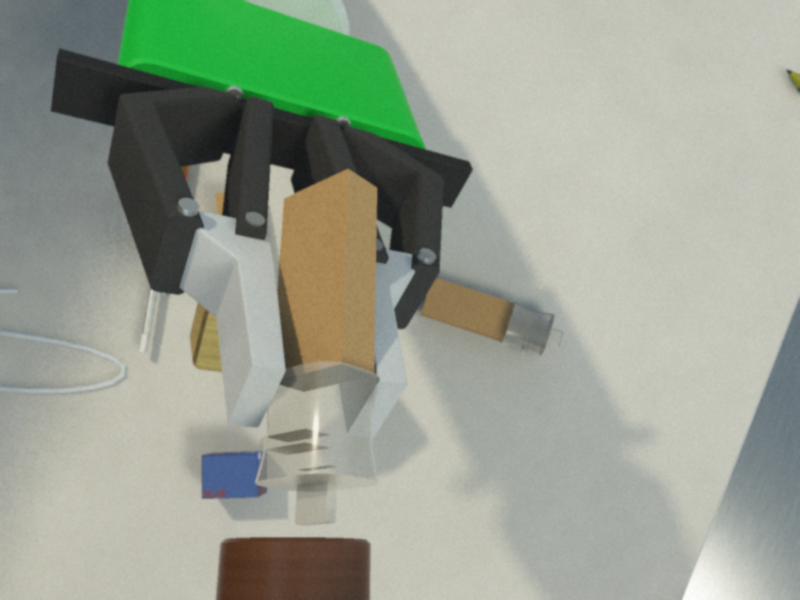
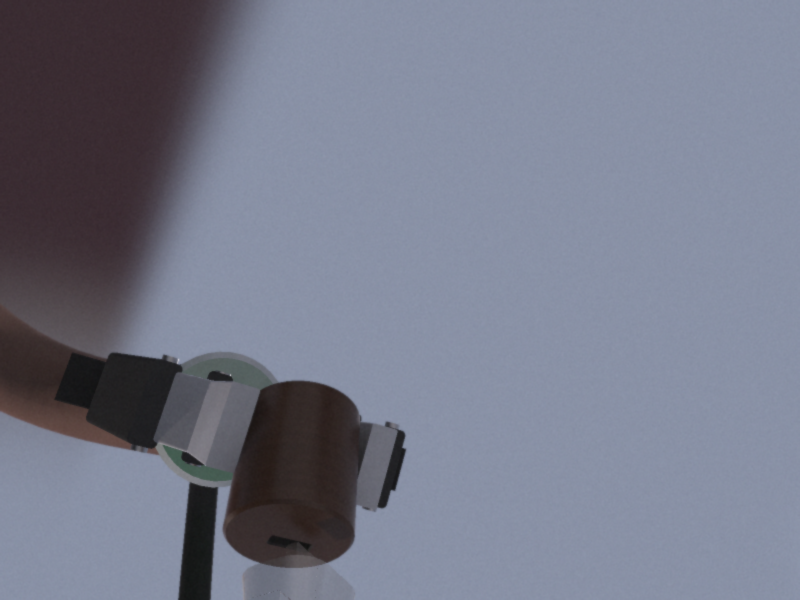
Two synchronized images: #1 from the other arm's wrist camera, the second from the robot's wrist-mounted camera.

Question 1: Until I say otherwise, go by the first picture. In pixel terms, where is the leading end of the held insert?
(314, 523)
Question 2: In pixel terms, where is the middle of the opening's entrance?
(301, 539)
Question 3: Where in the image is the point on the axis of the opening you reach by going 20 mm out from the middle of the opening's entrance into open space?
(306, 434)
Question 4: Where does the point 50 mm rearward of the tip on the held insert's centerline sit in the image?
(325, 291)
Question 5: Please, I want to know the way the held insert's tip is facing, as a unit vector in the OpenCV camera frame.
[0.00, 0.92, -0.39]
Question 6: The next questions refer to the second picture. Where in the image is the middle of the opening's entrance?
(290, 544)
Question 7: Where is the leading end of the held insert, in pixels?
(302, 552)
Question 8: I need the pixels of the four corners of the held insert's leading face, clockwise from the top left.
(287, 544), (297, 541), (317, 559), (307, 562)
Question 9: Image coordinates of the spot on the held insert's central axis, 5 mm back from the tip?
(300, 573)
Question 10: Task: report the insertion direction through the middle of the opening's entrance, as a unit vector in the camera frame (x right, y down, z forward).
[-0.01, -0.68, 0.74]
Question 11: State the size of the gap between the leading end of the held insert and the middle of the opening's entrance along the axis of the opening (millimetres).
2.9 mm
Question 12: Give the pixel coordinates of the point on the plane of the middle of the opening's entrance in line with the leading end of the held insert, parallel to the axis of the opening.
(303, 540)
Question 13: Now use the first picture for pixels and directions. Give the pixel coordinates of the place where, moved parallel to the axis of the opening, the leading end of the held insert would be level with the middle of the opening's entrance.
(314, 539)
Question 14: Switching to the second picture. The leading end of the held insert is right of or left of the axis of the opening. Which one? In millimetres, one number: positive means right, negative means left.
2.9
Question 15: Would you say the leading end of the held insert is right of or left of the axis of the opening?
Right
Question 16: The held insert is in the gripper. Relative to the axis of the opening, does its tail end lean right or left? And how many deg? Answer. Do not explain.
Right, 0.7°
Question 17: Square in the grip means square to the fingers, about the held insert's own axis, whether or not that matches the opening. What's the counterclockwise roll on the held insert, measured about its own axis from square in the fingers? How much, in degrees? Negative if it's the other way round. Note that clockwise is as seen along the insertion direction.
26.0
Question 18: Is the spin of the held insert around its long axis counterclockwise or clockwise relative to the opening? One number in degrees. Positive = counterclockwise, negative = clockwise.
-38.0
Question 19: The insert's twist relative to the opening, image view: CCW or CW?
CW
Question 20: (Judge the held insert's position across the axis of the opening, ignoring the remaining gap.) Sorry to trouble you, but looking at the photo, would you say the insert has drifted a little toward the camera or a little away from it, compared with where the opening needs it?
toward
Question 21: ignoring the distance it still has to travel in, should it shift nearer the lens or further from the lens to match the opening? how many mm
further from the lens, 2.3 mm
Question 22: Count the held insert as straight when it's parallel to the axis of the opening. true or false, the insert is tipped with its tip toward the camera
false
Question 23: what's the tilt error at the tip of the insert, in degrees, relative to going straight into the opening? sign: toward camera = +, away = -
-2.3°
